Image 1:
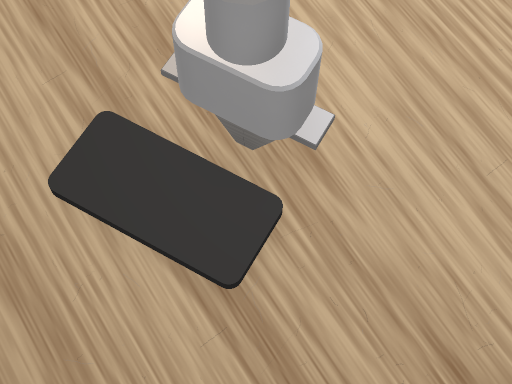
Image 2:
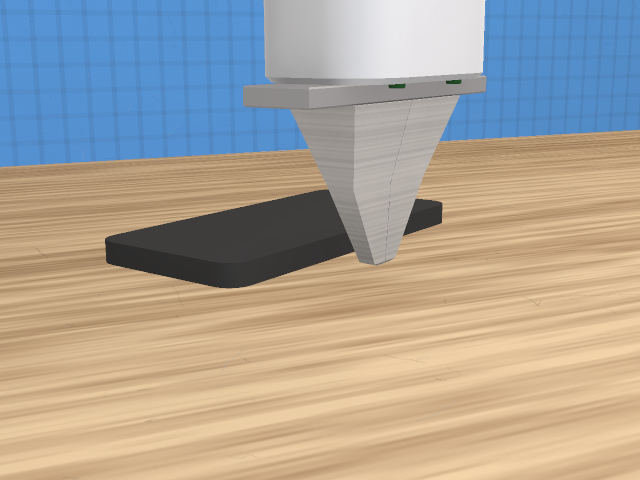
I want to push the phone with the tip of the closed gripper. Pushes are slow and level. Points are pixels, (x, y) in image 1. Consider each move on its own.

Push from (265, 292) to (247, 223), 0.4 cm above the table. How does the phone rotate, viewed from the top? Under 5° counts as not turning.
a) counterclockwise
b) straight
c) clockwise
a

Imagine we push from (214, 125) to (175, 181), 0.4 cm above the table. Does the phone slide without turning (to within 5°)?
Yes

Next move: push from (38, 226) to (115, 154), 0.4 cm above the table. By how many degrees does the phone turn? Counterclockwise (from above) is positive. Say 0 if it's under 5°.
-27

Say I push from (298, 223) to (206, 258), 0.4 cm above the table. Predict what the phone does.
It slides, and turns clockwise by about 20° (seen from above).

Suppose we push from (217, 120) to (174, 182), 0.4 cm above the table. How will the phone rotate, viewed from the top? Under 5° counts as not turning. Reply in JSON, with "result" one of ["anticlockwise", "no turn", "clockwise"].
{"result": "no turn"}

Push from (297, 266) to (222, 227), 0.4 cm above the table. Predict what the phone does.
It slides along with almost no turn.

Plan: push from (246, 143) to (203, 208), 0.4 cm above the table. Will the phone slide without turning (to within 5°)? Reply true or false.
false

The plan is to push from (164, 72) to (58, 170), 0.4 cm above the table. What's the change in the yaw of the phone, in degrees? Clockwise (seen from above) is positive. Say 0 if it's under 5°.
-32

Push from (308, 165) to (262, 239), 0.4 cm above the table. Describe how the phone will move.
It slides, and turns clockwise by about 20° (seen from above).

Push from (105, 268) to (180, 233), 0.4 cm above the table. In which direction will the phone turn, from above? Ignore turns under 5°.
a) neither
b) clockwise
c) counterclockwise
c

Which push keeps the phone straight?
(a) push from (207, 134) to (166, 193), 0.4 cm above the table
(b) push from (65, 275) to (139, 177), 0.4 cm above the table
(a)

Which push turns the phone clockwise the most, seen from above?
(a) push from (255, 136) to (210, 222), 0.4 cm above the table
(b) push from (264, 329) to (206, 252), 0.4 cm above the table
(a)
